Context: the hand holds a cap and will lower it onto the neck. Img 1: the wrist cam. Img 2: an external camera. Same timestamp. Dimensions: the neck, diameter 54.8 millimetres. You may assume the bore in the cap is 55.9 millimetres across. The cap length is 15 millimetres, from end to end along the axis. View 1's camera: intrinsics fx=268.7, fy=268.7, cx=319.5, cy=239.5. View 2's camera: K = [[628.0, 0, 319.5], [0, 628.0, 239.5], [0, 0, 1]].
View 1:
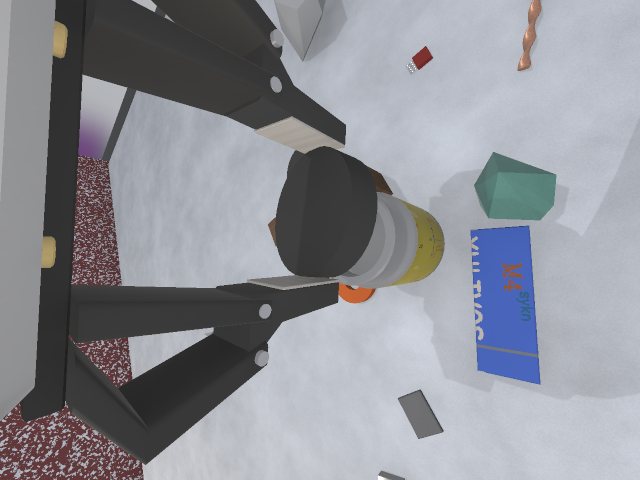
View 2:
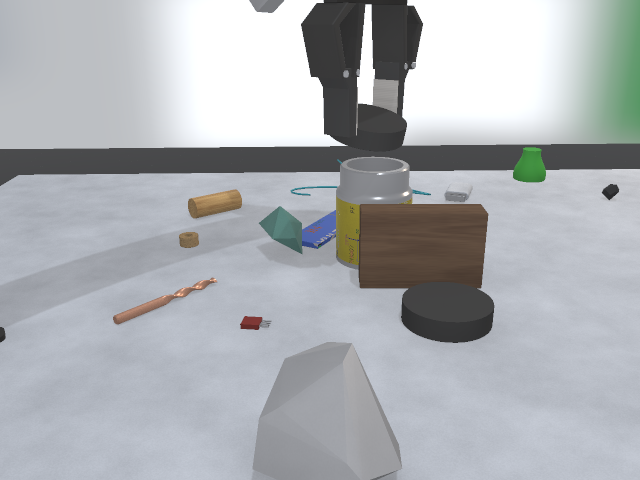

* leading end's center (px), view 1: [330, 216]
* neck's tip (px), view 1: [349, 237]
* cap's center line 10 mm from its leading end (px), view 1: [314, 213]
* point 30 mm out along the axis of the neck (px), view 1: [314, 233]
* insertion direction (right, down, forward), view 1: [0.64, 0.06, 0.77]
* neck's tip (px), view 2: [374, 164]
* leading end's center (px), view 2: [364, 135]
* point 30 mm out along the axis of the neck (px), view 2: [375, 126]
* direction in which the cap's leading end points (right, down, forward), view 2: [-0.15, 0.84, 0.51]
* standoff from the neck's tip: 24 mm
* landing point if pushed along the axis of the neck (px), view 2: [364, 165]
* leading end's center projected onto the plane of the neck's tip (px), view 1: [356, 222]

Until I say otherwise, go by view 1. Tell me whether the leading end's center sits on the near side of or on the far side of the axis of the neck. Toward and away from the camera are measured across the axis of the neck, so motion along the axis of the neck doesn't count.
near side

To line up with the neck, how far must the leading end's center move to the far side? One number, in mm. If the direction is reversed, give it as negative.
3

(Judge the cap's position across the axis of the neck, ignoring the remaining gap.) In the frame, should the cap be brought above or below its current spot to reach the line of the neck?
Below

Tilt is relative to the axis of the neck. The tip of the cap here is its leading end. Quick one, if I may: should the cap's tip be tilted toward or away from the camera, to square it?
Away

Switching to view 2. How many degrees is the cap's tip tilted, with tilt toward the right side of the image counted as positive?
-10°

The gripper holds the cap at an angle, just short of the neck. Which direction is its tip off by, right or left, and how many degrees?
Left, 10 degrees
